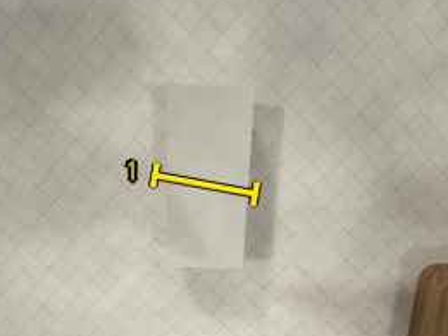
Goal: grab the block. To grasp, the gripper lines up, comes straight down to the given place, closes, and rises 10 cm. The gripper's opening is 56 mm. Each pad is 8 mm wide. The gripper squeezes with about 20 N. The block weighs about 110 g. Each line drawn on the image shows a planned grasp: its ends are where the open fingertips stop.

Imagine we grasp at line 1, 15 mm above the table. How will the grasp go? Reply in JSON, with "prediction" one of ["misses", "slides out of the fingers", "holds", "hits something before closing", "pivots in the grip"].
{"prediction": "holds"}
